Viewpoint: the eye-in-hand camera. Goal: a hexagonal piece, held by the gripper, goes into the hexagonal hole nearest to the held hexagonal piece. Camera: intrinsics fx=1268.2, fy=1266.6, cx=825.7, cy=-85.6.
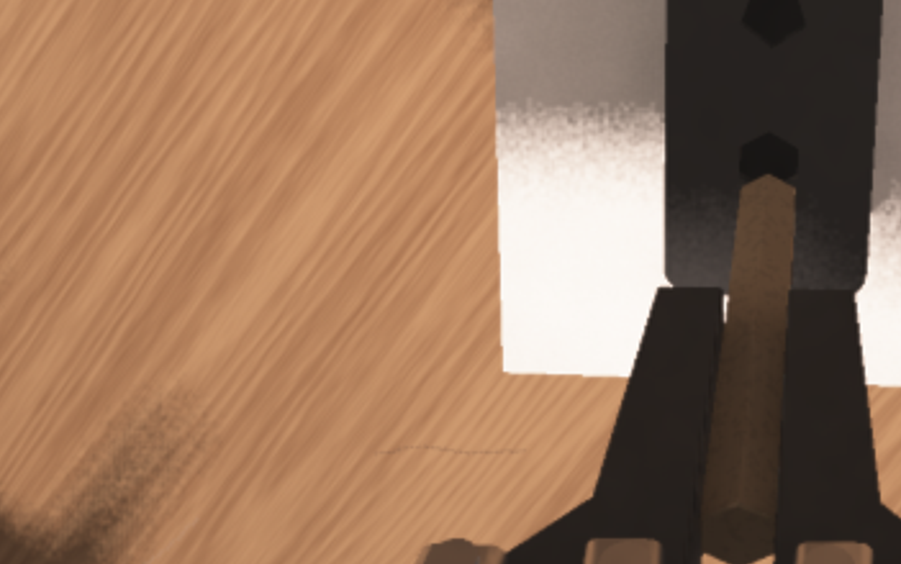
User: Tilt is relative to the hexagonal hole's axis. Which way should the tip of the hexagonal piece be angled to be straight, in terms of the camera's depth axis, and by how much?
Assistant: Away from the camera, 5°
